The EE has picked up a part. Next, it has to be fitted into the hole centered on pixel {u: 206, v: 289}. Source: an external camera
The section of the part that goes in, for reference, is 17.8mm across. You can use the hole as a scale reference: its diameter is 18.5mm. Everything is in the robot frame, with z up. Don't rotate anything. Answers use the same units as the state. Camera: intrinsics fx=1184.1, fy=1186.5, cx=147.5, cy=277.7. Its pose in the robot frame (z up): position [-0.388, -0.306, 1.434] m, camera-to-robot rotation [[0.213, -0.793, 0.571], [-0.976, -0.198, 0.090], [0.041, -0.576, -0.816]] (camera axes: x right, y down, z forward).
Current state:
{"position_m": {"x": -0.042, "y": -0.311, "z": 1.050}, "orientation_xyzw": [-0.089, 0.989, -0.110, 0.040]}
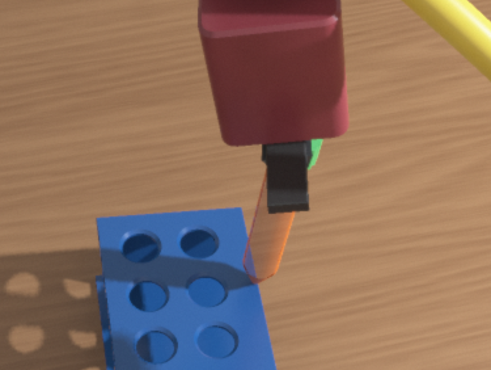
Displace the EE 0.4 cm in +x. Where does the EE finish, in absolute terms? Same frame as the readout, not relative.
{"x": -0.038, "y": -0.311, "z": 1.050}
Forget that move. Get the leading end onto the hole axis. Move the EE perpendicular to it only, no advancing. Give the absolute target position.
{"x": -0.053, "y": -0.288, "z": 1.050}
